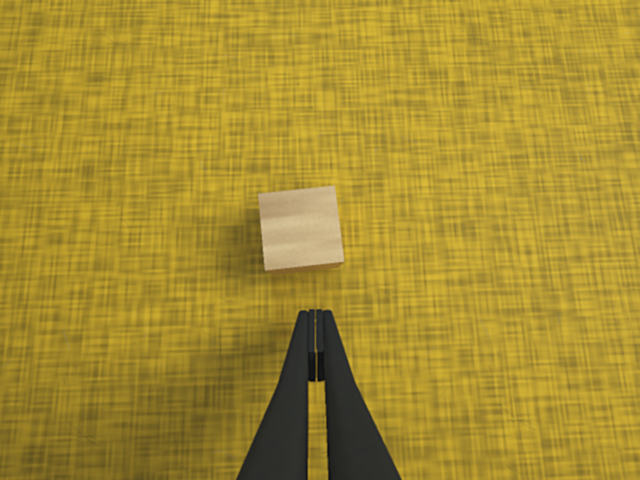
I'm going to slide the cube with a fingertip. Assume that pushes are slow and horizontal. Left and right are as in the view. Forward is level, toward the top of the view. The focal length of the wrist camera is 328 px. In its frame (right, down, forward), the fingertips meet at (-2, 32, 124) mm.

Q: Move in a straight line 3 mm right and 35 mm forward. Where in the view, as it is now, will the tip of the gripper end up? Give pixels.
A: (322, 231)

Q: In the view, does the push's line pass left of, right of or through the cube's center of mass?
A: Right of it

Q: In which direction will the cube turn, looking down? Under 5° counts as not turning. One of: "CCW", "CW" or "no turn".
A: CCW
